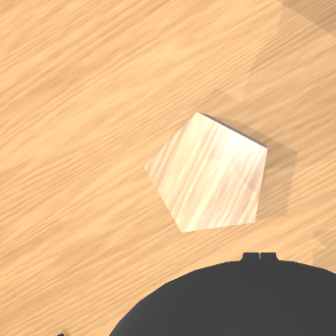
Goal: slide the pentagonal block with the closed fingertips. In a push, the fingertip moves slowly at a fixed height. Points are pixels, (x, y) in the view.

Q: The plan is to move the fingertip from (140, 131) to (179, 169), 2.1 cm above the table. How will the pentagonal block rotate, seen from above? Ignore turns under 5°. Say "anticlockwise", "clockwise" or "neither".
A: anticlockwise
